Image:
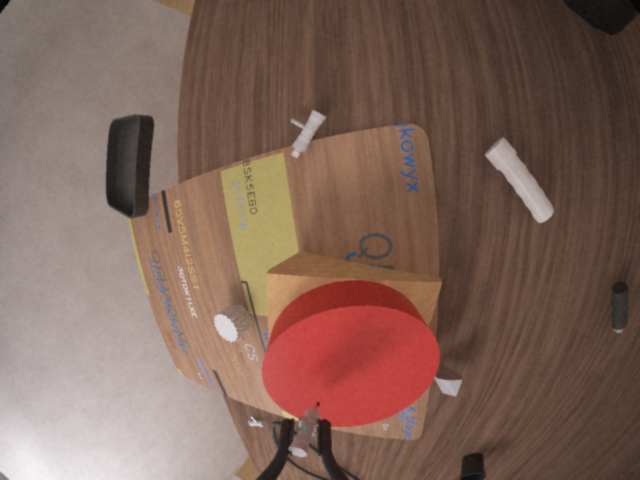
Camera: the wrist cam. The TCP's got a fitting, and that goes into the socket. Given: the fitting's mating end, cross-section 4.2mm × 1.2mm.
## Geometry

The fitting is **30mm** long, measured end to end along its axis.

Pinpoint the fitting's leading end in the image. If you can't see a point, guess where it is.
(315, 407)
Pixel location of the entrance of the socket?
(318, 404)
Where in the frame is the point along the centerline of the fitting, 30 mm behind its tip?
(297, 451)
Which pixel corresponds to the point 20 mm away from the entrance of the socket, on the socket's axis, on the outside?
(318, 433)
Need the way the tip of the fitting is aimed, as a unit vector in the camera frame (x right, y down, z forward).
[0.26, -0.25, 0.93]
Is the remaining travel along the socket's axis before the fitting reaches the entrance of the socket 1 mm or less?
no
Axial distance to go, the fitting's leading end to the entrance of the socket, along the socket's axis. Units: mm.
6.4 mm
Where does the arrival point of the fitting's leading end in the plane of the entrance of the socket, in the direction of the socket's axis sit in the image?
(315, 398)
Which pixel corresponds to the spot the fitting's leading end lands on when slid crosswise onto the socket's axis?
(318, 413)
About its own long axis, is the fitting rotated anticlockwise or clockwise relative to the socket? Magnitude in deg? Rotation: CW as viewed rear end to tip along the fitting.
Unclear from this view: probably between 40° clockwise and 17° anticlockwise. A closer look or another angle would help.
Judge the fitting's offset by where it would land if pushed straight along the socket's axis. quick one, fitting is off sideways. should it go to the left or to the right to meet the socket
to the right
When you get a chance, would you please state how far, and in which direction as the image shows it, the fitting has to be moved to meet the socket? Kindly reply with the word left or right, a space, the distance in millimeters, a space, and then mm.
right 1.3 mm
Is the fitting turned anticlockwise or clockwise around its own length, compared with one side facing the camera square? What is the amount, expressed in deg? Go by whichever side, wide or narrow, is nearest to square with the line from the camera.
Unclear from this view: somewhere between 3° anticlockwise and 60° anticlockwise. I'd look again from closer, or from another side.
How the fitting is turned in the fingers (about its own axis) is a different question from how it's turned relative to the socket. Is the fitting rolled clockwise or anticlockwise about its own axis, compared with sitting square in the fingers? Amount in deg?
Hard to tell from this view: somewhere between 8° clockwise and 49° anticlockwise. I'd look again from closer, or from another side.
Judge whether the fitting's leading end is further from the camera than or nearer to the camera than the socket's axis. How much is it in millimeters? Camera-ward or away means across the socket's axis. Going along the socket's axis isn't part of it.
nearer, 6.1 mm
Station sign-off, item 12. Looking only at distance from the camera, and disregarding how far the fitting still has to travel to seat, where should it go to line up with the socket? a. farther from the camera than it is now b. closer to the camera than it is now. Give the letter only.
a
